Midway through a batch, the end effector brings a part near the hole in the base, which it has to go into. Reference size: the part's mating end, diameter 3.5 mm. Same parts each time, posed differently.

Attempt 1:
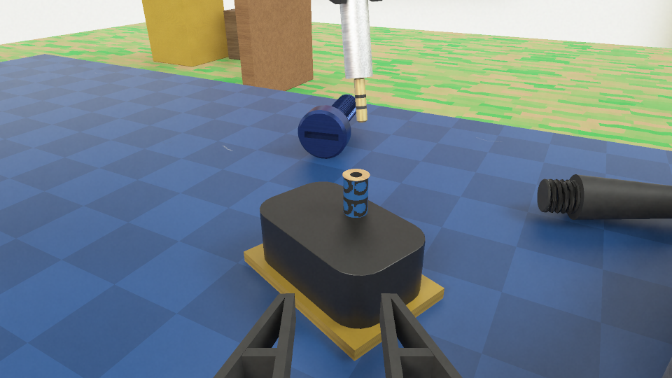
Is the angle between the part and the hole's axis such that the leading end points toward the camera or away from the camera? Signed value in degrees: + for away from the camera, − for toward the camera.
-12

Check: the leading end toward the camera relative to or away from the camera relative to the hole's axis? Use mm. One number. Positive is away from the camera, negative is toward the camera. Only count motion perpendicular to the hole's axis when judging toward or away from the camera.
-3.7

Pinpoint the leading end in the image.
(362, 121)

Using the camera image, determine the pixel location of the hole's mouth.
(356, 174)

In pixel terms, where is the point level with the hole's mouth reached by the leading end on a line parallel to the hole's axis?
(361, 179)

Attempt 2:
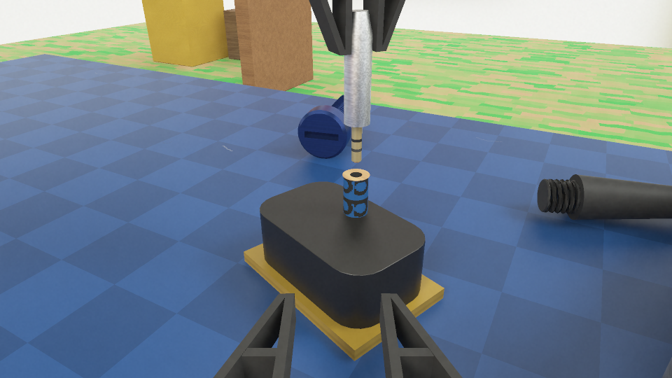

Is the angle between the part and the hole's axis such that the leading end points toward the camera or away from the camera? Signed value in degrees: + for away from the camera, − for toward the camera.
0

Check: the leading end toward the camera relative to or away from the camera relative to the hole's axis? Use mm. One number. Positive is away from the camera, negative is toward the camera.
0.0

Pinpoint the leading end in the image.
(356, 161)

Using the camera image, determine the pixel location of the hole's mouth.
(356, 174)

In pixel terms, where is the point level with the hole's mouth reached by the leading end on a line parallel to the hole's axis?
(356, 174)

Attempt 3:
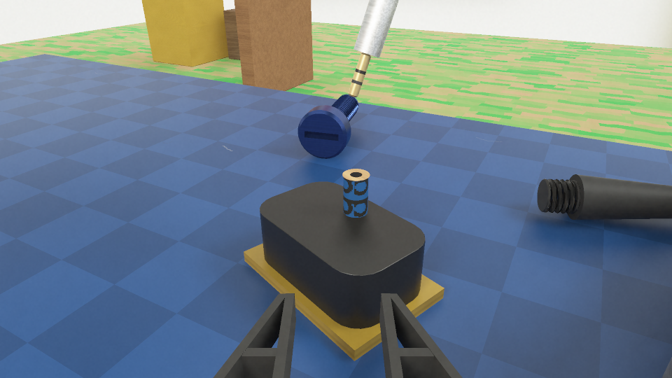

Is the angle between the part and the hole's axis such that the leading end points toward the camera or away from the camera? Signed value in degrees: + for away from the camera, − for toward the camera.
-11

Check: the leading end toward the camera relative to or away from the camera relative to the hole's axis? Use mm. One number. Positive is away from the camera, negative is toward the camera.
+1.6

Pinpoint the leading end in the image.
(352, 96)

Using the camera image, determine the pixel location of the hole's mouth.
(356, 174)

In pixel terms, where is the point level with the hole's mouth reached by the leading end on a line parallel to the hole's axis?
(351, 172)

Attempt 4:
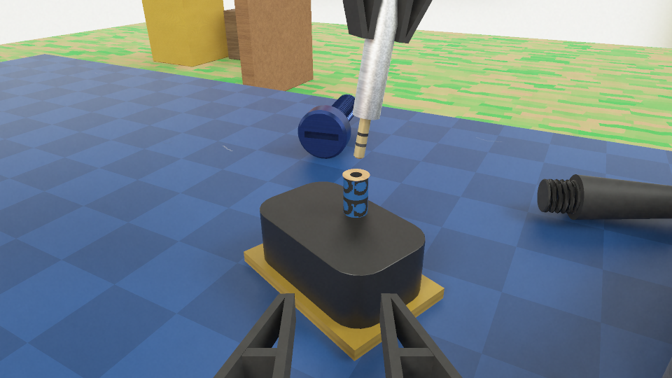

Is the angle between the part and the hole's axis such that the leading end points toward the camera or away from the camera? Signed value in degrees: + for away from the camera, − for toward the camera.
-5

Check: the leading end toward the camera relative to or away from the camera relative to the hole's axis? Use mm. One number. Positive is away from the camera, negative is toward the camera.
-7.8

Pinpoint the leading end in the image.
(358, 157)

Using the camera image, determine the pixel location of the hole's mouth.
(356, 174)

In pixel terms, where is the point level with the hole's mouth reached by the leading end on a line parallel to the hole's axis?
(358, 184)

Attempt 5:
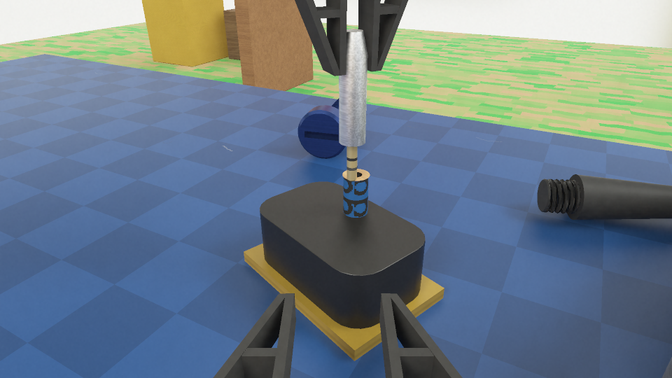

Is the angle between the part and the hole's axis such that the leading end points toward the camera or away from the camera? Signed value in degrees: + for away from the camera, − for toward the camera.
0

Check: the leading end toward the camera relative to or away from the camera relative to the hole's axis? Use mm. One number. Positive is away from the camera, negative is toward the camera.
-4.2

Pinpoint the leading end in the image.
(351, 179)

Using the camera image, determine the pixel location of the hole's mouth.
(356, 174)

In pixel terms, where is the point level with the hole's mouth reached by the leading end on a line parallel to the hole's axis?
(351, 180)

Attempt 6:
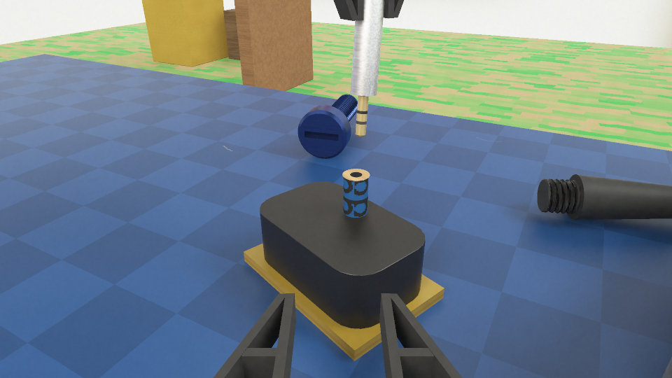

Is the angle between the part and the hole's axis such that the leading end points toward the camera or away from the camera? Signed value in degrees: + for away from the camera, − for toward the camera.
-8

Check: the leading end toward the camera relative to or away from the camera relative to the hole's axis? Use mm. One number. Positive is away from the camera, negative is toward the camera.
+0.7

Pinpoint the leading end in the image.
(360, 135)

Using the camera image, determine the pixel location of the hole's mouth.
(356, 174)

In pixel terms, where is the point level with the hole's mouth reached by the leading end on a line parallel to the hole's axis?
(359, 174)

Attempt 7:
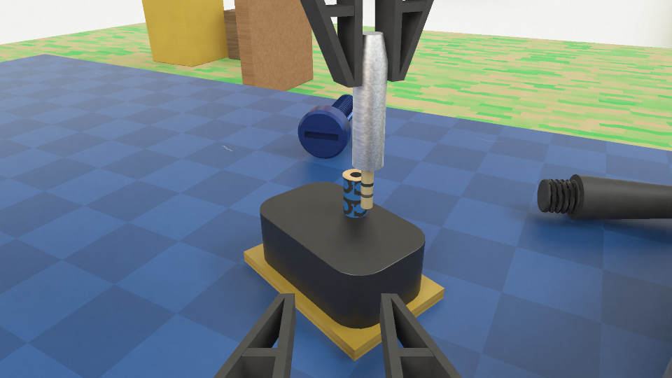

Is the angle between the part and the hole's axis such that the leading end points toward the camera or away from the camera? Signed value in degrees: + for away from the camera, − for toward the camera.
+1

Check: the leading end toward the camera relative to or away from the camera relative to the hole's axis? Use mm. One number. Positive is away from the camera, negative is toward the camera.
-28.2

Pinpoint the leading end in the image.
(366, 207)

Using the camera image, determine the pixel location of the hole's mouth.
(356, 174)

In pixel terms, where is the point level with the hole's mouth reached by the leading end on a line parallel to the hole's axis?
(366, 217)
